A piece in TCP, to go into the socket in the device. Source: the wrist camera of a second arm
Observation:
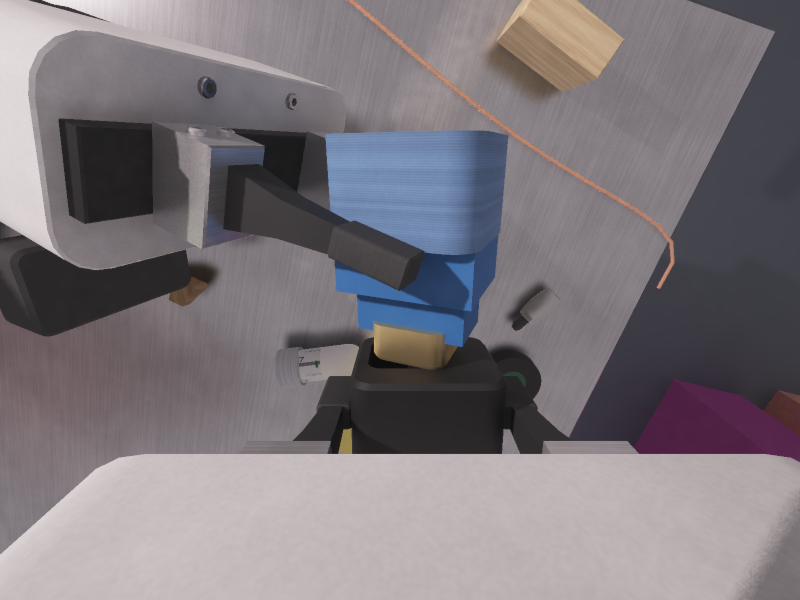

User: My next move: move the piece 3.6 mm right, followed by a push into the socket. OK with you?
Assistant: Not yet. That move goes the wrong way. Tilt the piece's tail end 7° farther from the camera, pivoting on its tip. Turn it 23° counterclockwise, as seen from its tail end. Move the piece 3.6 mm left. Then slide it straight in.

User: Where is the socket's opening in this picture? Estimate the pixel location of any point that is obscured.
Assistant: [406, 353]

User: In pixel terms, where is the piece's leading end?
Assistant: [418, 348]

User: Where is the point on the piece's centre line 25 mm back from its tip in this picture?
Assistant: [419, 270]

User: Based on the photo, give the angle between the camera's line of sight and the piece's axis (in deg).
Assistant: 62

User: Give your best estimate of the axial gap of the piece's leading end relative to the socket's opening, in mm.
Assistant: 1.6

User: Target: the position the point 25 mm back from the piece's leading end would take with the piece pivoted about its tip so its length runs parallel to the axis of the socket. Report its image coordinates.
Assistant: [419, 267]

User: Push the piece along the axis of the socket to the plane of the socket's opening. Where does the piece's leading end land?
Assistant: [418, 353]
